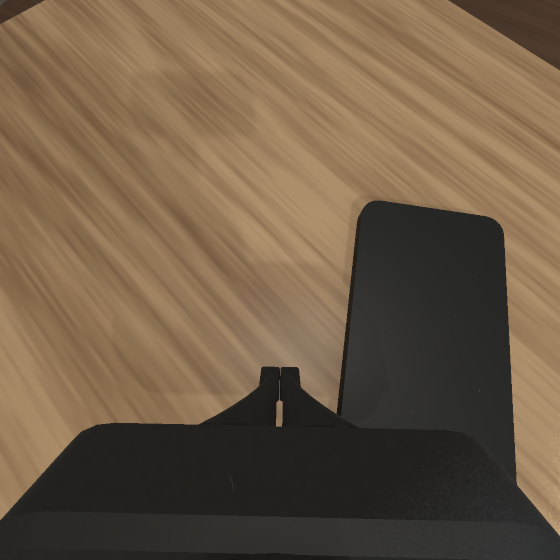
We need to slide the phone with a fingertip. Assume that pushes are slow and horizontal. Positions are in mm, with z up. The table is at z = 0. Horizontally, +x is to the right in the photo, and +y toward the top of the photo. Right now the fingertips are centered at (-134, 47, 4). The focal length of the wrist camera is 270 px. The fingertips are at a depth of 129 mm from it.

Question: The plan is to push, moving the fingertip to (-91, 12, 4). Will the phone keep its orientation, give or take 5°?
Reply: No.
